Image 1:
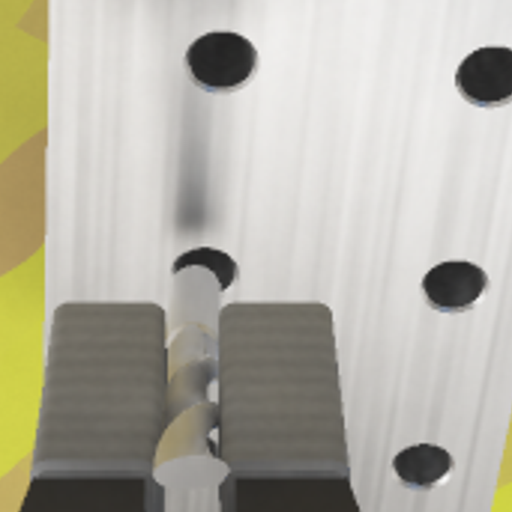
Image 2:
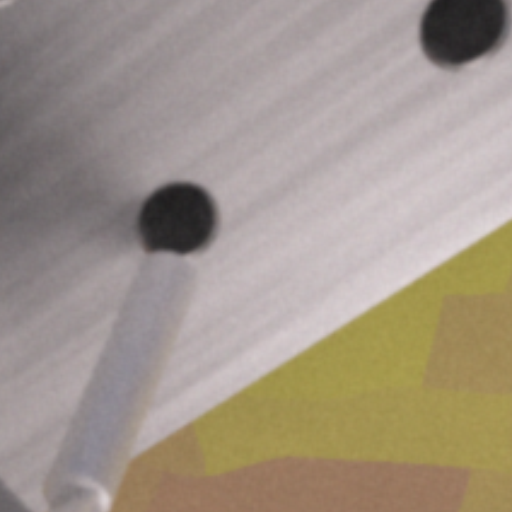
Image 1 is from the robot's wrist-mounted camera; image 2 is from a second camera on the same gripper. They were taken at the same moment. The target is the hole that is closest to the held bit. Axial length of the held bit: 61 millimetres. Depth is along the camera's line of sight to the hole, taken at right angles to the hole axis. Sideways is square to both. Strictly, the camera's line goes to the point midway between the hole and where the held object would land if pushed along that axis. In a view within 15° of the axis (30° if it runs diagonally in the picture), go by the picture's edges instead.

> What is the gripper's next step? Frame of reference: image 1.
Swing the held bit's rear end 28 degrees away from the camera, pivoting on its leading end. Shift the held bit 1.0 mm right and 2.5 mm away from the camera. Then slide it straight in.
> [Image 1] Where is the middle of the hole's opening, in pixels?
[204, 274]
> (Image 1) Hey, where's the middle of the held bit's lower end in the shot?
[195, 289]
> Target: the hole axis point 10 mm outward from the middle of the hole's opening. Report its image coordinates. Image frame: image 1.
[204, 335]
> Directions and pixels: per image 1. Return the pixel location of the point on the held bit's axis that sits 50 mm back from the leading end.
[192, 426]
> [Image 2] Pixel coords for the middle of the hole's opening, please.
[177, 223]
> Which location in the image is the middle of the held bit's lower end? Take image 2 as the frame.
[169, 273]
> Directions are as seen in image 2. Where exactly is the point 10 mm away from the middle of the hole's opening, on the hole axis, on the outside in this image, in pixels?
[194, 266]
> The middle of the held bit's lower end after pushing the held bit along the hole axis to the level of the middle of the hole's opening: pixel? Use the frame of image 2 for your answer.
[161, 249]
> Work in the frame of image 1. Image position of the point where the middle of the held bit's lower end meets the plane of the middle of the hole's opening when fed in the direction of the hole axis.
[195, 256]
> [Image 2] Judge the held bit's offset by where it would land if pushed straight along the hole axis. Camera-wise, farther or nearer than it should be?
Farther
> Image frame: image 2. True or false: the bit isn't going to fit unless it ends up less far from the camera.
True
